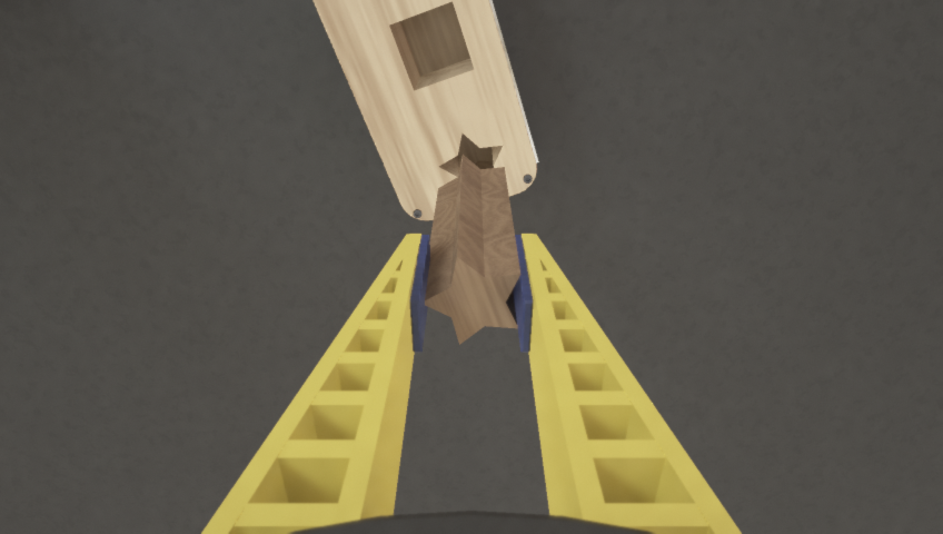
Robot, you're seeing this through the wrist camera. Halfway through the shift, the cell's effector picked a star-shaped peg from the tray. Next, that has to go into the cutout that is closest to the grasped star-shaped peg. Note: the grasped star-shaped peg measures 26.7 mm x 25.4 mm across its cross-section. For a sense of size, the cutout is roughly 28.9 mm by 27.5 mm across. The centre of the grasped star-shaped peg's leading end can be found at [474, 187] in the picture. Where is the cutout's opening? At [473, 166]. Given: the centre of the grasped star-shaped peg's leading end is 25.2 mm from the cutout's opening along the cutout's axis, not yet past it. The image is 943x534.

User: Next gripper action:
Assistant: It's lined up and straight, so slide it straight in.
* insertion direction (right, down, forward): [0.00, -0.49, 0.87]
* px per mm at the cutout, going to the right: 2.3
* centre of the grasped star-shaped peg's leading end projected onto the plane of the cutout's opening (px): [474, 166]
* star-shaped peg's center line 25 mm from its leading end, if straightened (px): [474, 214]
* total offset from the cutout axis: 0.2 mm
